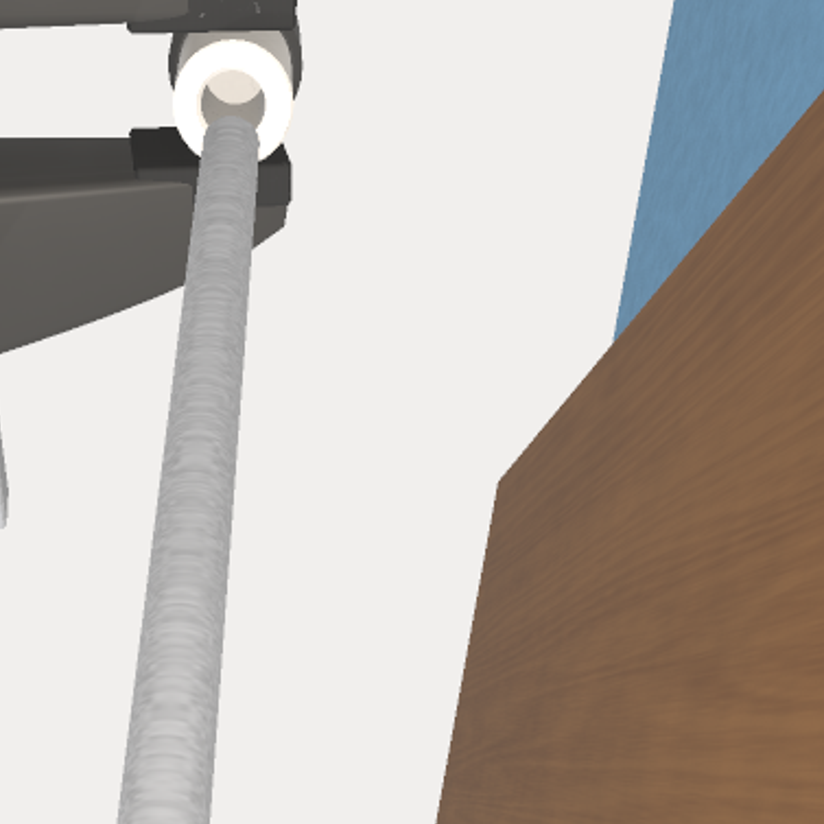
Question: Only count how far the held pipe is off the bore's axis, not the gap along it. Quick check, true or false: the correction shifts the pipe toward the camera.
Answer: True

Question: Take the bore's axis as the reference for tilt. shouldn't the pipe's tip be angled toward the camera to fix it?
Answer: no

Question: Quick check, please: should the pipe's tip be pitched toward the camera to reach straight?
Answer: No
